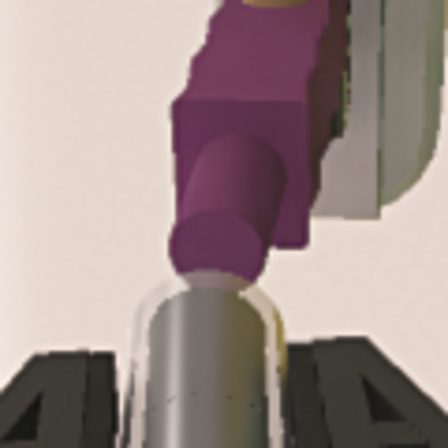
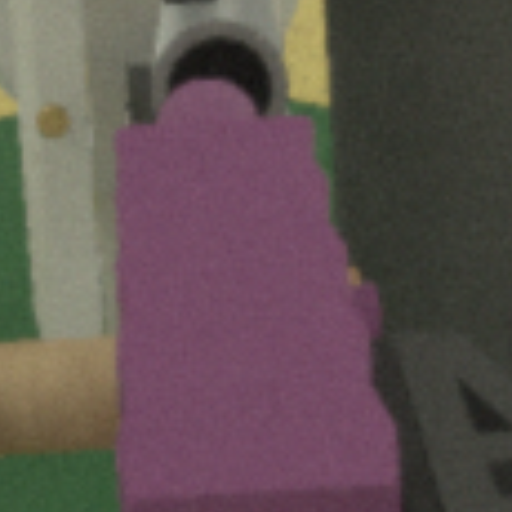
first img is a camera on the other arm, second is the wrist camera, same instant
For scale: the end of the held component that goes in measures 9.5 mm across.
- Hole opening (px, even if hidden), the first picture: [207, 338]
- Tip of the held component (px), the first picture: [216, 253]
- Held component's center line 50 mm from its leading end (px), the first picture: [276, 62]
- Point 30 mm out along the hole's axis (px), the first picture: [208, 181]
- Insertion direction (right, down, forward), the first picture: [0.00, 0.58, -0.82]
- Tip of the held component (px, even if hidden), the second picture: [207, 126]
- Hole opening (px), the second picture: [219, 90]
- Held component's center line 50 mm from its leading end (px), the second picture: [240, 382]
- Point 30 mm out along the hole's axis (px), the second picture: [221, 160]
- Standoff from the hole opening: 12.7 mm
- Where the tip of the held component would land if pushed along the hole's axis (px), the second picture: [207, 99]
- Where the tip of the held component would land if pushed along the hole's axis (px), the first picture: [216, 326]

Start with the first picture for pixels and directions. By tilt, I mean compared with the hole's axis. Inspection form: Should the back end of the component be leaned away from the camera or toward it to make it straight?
The back end should be leaned 1.9° toward the camera.

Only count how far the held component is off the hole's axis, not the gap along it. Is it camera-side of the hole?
Yes.

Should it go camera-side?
No.

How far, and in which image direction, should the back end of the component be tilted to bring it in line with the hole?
8.3° to the left

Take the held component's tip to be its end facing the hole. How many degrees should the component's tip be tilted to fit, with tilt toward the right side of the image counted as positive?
8.3°

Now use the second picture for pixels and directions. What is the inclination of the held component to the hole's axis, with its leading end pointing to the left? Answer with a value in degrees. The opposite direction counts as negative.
2.8

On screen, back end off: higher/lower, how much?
Lower, 8.0°

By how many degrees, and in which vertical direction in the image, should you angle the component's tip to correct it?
8.0° down

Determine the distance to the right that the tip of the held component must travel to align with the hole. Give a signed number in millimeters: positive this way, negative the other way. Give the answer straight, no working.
1.2
